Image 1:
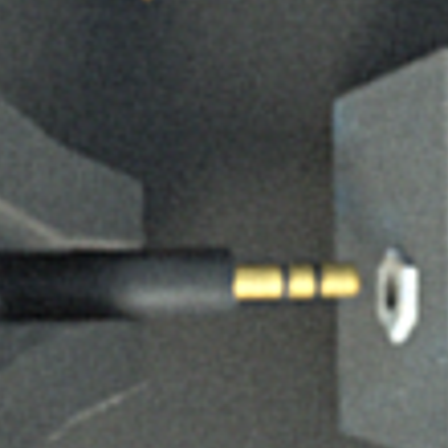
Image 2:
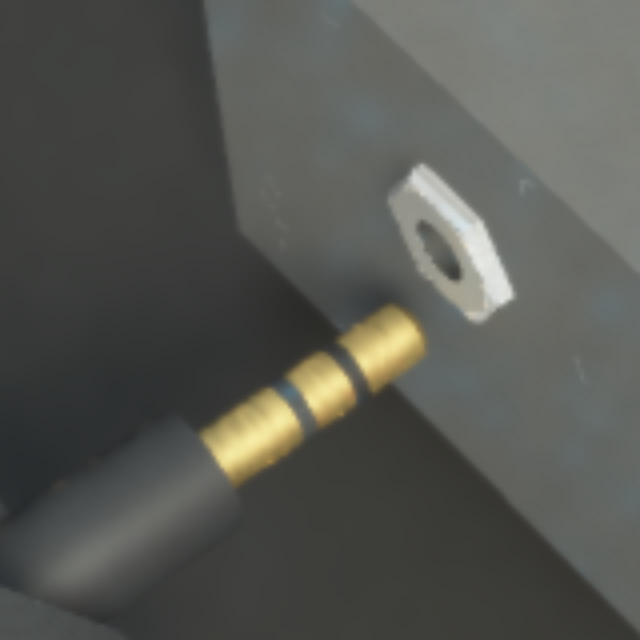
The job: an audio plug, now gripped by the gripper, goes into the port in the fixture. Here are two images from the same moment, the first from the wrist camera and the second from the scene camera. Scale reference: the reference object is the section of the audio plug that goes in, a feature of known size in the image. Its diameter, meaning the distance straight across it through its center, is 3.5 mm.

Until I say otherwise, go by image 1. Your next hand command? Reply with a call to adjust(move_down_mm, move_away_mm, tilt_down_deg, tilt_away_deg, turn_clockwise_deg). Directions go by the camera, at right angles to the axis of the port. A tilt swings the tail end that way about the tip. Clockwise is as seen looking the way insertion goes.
adjust(1.6, -7.2, 0, -1, 0)
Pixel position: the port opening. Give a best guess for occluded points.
(390, 293)
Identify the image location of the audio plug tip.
(356, 278)
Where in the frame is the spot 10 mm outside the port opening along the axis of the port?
(296, 295)
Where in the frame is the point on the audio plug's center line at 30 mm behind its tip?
(75, 285)
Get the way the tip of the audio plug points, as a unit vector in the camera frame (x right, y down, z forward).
[0.98, -0.03, 0.21]
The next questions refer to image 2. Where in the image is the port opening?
(440, 251)
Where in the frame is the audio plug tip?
(413, 326)
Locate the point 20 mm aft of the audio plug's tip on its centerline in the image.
(108, 534)
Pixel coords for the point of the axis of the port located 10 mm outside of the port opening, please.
(287, 352)
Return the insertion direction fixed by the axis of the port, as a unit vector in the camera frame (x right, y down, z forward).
[0.74, -0.50, 0.45]
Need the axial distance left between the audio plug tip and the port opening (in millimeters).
1 mm
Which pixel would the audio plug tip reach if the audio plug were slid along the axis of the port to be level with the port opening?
(430, 314)
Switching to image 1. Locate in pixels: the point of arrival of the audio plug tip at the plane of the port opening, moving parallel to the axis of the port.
(367, 278)
